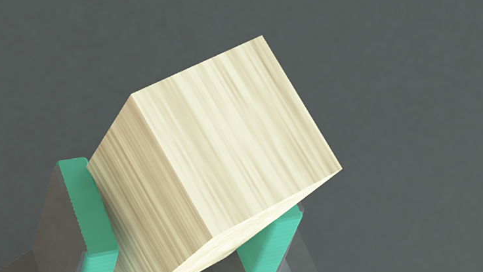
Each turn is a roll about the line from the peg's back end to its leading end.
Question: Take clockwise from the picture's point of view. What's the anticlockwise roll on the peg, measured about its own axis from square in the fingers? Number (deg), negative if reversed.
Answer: 16
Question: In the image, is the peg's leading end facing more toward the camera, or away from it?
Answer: Toward
